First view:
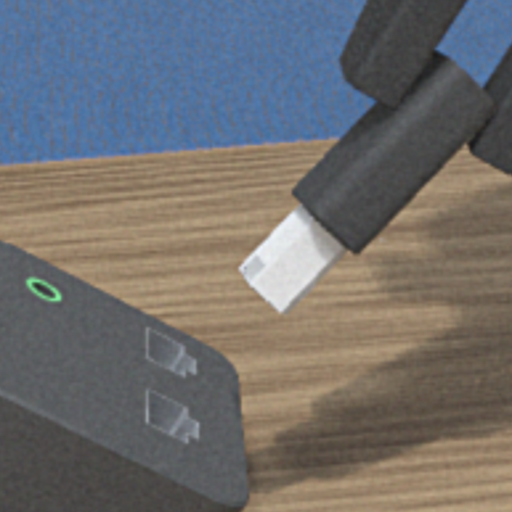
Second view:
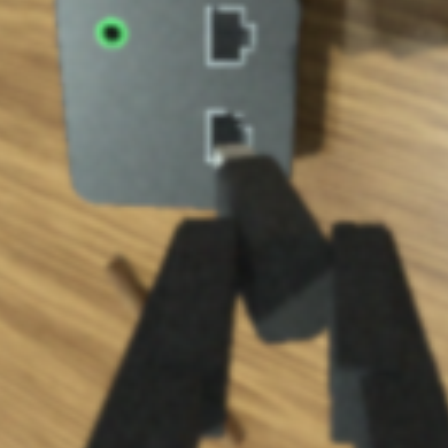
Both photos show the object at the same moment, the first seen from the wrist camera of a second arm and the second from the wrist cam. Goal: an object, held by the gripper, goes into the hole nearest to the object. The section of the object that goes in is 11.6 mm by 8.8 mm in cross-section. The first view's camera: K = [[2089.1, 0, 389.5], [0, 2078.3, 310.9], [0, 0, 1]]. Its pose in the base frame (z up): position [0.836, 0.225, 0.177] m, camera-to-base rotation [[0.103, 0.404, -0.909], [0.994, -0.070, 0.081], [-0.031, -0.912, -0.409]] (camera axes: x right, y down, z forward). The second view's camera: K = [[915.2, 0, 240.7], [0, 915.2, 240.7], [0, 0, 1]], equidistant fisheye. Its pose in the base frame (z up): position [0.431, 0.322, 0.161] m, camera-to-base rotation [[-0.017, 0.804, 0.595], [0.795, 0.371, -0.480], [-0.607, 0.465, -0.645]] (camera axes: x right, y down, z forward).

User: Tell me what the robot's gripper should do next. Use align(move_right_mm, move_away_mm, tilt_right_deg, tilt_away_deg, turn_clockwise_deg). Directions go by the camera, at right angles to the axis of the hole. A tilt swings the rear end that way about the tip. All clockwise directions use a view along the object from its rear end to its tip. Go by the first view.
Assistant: align(-1.5, -6.8, -11, -14, 1)

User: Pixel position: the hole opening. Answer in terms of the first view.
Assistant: (166, 415)

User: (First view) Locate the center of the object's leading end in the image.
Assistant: (258, 290)

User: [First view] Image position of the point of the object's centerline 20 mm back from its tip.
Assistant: (344, 201)

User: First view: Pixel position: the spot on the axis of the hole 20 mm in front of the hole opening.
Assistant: (229, 317)

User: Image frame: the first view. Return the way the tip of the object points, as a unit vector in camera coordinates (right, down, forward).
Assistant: [-0.69, 0.72, 0.03]

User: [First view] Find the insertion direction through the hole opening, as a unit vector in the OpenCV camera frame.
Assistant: [-0.53, 0.79, 0.29]

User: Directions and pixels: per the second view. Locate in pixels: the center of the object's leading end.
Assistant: (232, 173)

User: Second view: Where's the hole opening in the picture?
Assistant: (224, 137)

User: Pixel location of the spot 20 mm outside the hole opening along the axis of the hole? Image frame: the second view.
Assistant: (217, 187)

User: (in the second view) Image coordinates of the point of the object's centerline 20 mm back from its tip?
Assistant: (253, 214)

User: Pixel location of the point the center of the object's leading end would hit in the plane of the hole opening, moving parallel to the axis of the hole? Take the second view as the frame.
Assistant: (239, 113)

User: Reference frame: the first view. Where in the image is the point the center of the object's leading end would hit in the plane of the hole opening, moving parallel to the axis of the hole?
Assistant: (183, 406)
